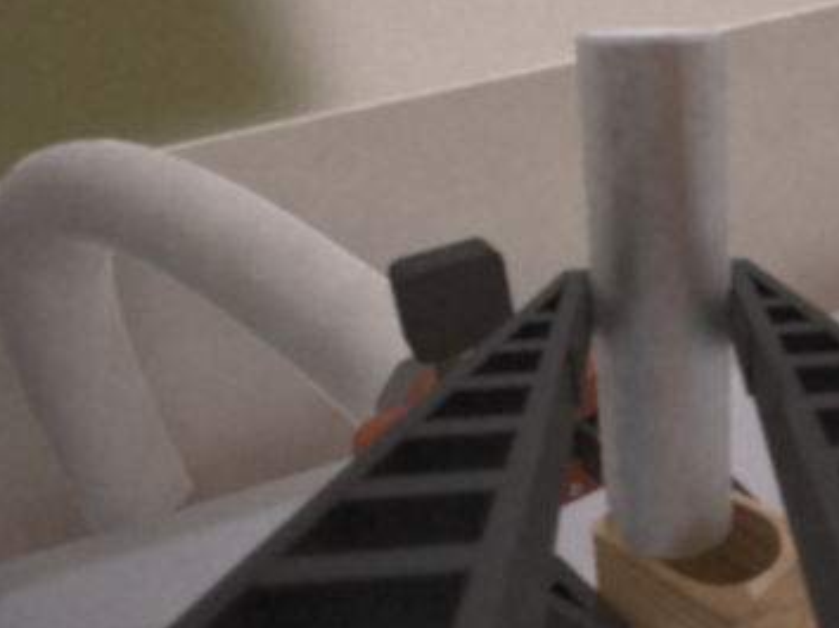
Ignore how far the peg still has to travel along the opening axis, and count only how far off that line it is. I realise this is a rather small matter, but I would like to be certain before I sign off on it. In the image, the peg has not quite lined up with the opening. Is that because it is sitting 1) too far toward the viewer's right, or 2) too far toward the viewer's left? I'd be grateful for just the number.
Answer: 2

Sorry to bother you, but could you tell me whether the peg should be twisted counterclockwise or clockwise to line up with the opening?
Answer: Counterclockwise

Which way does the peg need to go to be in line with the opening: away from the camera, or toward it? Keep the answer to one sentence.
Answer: It needs to go toward the camera.

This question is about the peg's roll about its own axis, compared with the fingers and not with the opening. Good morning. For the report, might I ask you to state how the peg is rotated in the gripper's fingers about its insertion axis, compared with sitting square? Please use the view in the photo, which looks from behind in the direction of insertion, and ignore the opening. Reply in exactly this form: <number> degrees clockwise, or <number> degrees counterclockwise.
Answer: 16 degrees counterclockwise

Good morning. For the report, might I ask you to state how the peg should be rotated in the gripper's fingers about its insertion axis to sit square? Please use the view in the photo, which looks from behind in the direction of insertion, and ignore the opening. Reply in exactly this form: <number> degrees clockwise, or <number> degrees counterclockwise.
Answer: 16 degrees clockwise
